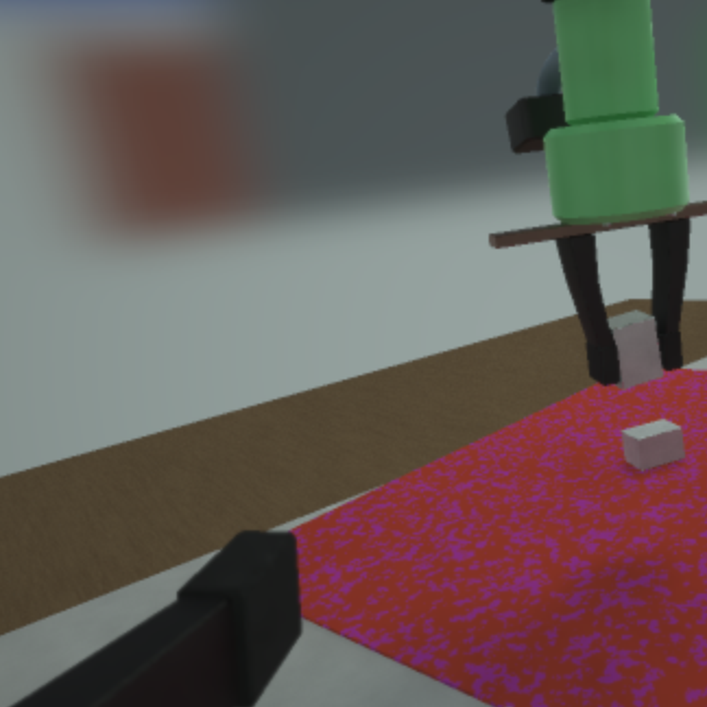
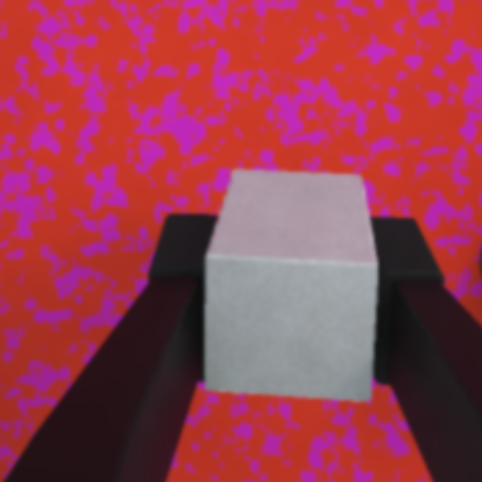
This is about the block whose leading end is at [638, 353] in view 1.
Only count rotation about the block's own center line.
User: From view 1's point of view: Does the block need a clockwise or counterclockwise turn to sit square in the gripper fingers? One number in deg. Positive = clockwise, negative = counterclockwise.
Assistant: 4.4
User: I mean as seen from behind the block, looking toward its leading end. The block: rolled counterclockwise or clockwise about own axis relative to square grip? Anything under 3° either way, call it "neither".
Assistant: clockwise
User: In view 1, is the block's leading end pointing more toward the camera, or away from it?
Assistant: toward
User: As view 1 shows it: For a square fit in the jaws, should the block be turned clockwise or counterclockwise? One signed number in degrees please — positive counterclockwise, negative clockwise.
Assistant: -4.4
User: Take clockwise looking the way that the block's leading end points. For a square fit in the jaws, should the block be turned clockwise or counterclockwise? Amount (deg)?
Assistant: 4.4° counterclockwise
